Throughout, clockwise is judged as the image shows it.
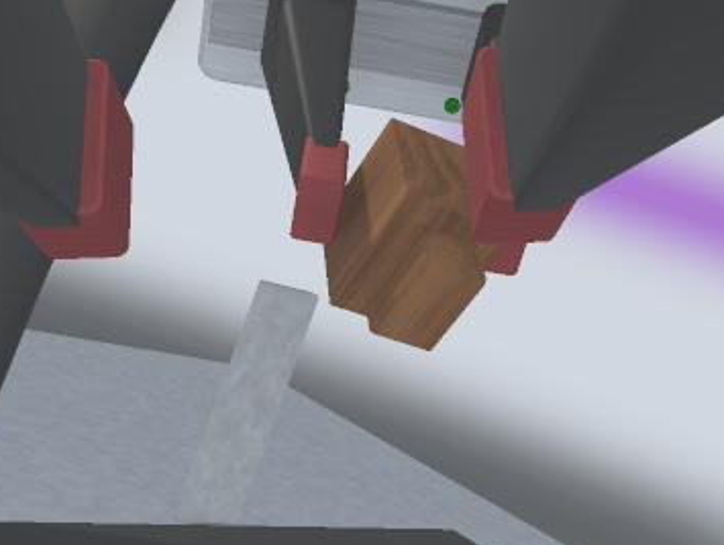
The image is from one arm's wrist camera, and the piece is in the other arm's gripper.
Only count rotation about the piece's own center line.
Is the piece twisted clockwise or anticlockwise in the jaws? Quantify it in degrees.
clockwise, 18.9 degrees

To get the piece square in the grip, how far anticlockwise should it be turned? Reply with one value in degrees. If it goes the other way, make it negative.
18.9
